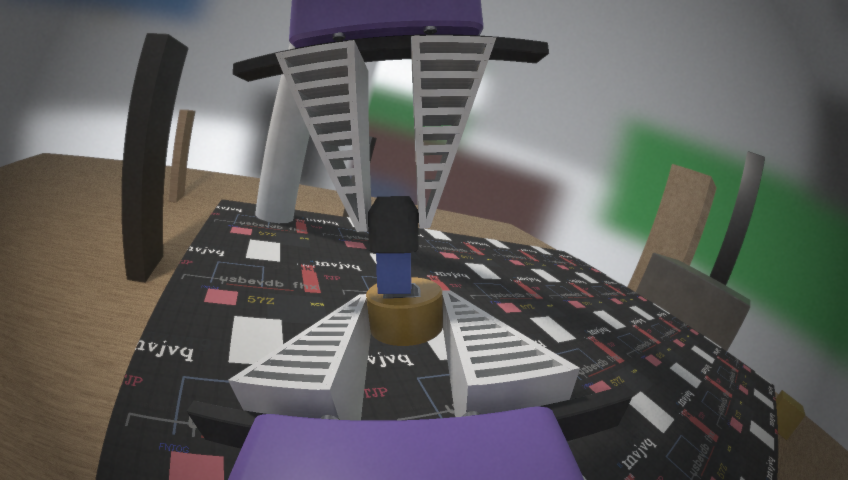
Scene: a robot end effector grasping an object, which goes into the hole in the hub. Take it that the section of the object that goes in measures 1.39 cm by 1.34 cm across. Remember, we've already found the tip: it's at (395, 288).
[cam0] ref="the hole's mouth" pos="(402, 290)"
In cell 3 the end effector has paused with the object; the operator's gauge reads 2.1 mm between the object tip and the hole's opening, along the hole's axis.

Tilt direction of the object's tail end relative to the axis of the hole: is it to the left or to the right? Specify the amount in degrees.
3° right

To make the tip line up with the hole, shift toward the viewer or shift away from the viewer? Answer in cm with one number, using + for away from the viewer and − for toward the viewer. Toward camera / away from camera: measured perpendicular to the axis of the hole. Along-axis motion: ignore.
0.29

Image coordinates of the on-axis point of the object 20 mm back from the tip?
(394, 242)

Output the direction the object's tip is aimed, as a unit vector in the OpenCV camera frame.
[0.00, 0.99, 0.15]

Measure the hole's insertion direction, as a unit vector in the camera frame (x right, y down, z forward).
[0.04, 0.97, 0.23]

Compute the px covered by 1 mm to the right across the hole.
2.3

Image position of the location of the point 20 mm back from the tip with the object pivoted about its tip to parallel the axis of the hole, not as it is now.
(392, 242)

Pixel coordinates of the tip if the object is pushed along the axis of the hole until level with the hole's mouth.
(395, 293)
